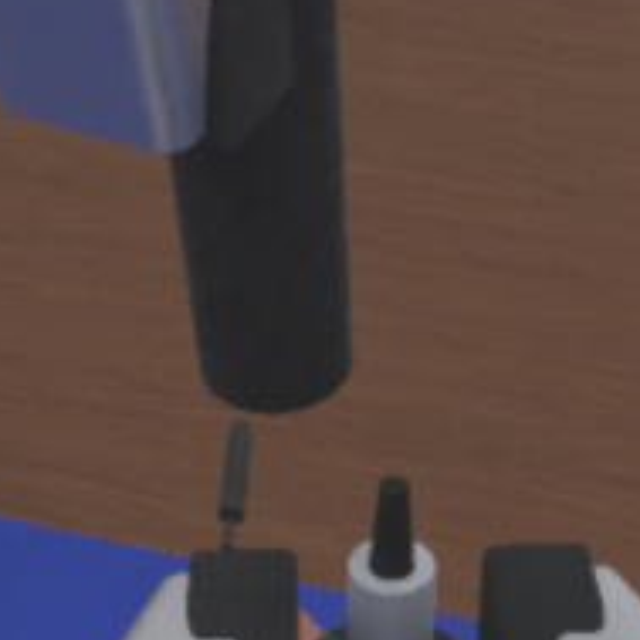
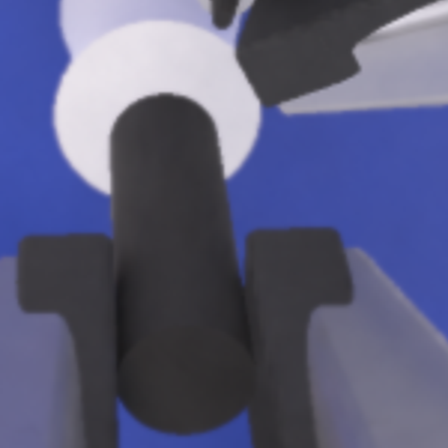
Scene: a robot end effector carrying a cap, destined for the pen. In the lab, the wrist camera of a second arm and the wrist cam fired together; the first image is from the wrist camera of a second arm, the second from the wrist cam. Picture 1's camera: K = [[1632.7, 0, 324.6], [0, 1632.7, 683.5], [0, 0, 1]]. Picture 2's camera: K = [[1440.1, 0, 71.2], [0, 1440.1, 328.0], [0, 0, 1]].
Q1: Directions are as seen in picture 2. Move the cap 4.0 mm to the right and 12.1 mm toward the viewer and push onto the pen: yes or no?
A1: No. Swing the cap's rear end 7° to the left, pivoting on its leading end. Then make that move, and push it straight on.
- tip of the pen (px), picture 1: [394, 484]
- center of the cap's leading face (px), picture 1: [276, 363]
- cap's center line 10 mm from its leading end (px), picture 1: [265, 245]
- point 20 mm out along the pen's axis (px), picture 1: [402, 211]
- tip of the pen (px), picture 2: [222, 20]
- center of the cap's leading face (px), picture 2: [163, 140]
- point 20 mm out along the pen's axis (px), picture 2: [210, 123]
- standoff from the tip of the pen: 2.7 mm
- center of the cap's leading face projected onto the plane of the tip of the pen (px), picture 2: [165, 127]
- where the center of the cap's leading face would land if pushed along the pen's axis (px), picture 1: [277, 394]
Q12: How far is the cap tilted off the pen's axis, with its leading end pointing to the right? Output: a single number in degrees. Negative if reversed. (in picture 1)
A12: 2
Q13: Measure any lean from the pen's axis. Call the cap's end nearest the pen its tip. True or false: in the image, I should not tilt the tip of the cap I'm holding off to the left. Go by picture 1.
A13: False
